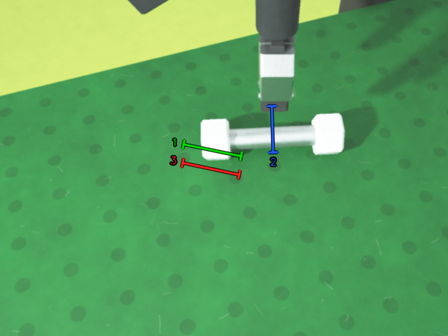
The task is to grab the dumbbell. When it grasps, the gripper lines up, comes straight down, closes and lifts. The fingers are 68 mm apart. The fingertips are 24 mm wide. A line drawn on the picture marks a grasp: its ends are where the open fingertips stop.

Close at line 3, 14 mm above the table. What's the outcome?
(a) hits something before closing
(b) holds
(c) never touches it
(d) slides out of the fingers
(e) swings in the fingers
d
